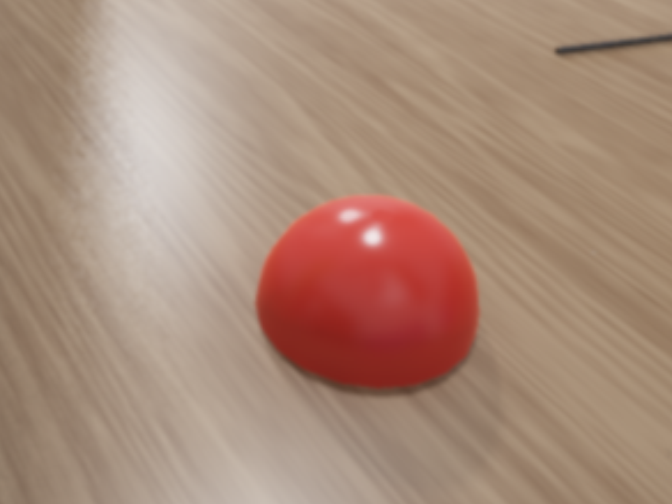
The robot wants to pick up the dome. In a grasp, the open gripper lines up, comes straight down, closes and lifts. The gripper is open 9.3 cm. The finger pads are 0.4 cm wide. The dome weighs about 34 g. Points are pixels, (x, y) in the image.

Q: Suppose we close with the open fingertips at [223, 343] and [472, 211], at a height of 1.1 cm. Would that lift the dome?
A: Yes.
